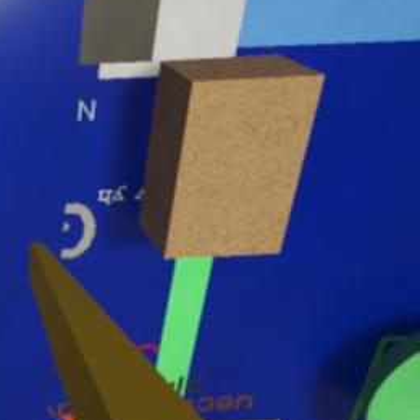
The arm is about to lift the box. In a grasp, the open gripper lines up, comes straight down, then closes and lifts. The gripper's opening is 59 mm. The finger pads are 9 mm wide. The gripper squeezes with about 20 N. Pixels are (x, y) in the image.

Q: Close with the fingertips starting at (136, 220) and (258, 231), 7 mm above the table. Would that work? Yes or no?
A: Yes
